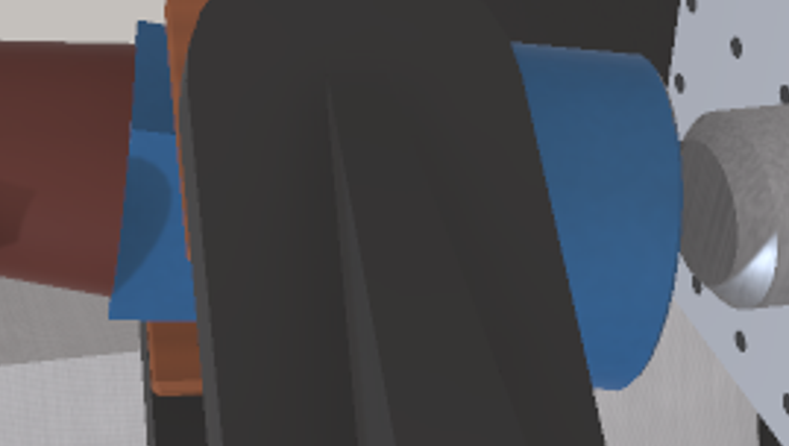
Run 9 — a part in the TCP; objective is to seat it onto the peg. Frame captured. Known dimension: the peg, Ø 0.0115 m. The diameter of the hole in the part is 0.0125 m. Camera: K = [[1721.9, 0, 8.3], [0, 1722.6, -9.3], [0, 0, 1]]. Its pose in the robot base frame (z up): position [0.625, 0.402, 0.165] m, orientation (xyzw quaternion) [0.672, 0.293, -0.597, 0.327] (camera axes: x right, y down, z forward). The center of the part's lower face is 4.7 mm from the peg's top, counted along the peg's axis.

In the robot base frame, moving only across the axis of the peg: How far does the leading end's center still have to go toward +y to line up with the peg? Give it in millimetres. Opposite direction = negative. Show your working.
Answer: Move toward the bottom of the picture ≈ 0.0 mm, along [0.88, -0.47, 0.00]
Move away from the viewer ≈ 0.4 mm, along [-0.47, -0.88, 0.00]
y: 0.0 × -0.47 + 0.4 × -0.88 = -0.4 mm
So: -0.4
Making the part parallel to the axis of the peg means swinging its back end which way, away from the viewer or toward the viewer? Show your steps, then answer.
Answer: If it were straight, the part would be seen about 67° from end-on
It's seen about 72° from end-on
Its back end leans 72 - 67 = 5° away from the viewer, so its leading end points toward the viewer
So: Toward
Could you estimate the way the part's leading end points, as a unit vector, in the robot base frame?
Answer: [0.22, -0.02, -0.98]
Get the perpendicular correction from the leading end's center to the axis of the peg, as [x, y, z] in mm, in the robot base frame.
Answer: [-0.2, -0.3, 0.0]
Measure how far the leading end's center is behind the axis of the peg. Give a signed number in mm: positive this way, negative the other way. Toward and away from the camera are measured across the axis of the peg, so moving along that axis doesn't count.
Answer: -0.4
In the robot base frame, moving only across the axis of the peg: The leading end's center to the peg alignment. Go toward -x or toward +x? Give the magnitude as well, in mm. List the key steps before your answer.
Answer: Move toward the bottom of the picture ≈ 0.0 mm, along [0.88, -0.47, 0.00]
Move away from the viewer ≈ 0.4 mm, along [-0.47, -0.88, 0.00]
x: 0.0 × 0.88 + 0.4 × -0.47 = -0.2 mm
So: 0.2 mm -x
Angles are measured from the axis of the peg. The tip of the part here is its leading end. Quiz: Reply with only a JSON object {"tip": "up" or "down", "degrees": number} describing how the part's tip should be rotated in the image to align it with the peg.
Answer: {"tip": "up", "degrees": 12}
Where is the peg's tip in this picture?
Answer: (700, 212)
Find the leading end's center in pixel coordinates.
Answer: (624, 221)
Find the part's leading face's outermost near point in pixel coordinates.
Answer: (684, 211)
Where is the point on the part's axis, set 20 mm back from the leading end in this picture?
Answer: (277, 185)
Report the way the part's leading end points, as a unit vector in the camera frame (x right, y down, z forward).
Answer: [0.99, 0.10, -0.05]
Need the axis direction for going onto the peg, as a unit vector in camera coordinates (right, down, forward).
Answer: [0.99, -0.09, 0.07]
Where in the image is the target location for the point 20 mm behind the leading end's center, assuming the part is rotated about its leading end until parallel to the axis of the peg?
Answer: (284, 256)
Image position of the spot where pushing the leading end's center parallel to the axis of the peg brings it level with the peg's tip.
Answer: (704, 212)
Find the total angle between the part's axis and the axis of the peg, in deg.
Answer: 13
